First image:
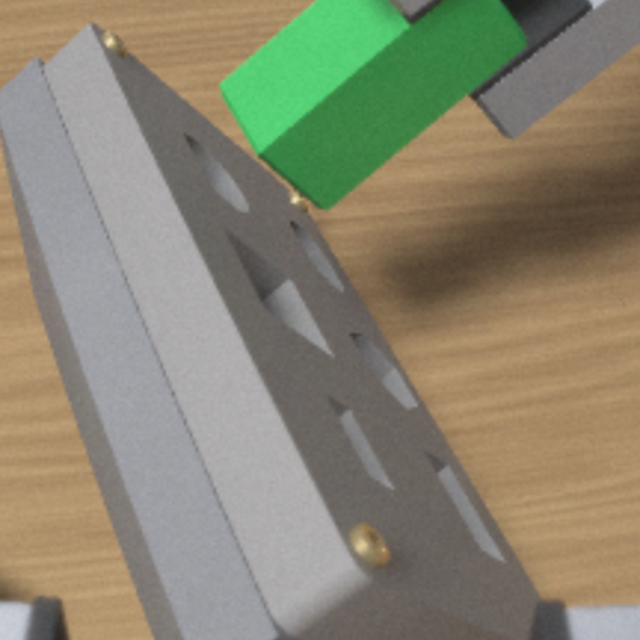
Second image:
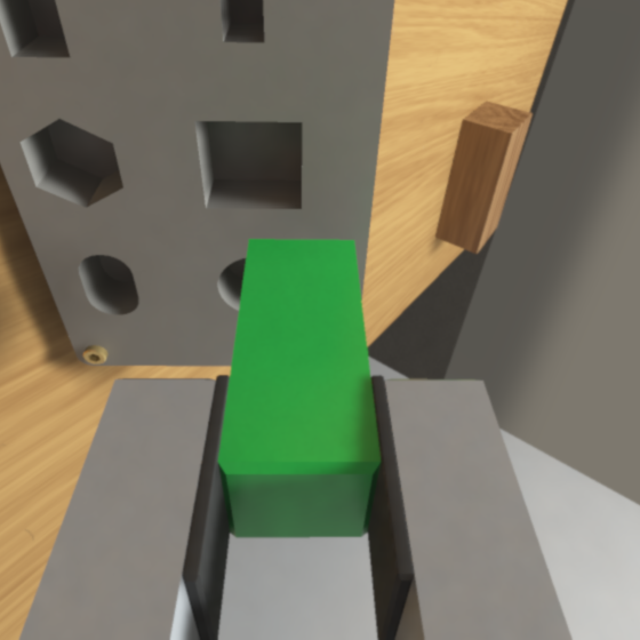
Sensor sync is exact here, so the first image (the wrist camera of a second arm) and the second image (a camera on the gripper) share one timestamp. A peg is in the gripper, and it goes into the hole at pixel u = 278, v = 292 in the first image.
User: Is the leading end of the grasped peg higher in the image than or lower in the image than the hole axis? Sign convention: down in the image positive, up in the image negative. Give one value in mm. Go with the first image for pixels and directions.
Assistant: -18.6

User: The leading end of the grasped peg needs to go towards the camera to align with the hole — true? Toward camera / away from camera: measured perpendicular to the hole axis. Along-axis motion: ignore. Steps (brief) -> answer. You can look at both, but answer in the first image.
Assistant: The first image: tip at (268, 151), hole at (278, 292)
The second image: tip at (301, 274), hole at (251, 167)
Let g be the gap along the axis, d the offset away from the first image's camera, and s the offset downward in the first image
s ≈ -18.6 mm
In the first image it looks 13.5 mm out along the axis: 0.97 g + 0.22 d + 0.01 s = 13.5
In the second image it looks 18.9 mm out along the axis: 0.52 g + 0.7 d - 0.48 s = 18.9
Solving: g = 13.1 mm, d = 4.5 mm
Final answer: Yes

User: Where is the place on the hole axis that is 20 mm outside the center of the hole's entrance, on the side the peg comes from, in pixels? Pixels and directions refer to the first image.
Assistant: (373, 214)

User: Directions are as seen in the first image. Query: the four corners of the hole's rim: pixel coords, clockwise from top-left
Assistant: (222, 226), (290, 278), (334, 358), (265, 309)

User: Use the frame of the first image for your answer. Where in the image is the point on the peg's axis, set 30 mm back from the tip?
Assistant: (409, 32)

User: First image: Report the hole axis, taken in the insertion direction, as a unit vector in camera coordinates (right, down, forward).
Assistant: [-0.76, 0.63, 0.18]

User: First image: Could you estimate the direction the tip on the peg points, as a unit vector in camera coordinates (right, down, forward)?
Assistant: [-0.76, 0.63, 0.18]

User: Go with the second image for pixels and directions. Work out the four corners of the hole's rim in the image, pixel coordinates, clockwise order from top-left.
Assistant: (194, 120), (302, 122), (301, 209), (205, 208)

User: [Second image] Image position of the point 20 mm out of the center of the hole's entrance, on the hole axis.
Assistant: (241, 230)

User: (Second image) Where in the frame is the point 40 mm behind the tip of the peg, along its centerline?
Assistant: (299, 477)

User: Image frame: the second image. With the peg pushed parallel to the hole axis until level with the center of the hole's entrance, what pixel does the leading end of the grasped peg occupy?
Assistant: (301, 233)

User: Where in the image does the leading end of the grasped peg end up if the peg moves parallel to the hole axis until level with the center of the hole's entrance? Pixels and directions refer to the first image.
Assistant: (209, 202)

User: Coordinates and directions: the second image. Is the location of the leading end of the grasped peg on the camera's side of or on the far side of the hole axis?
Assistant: Far side
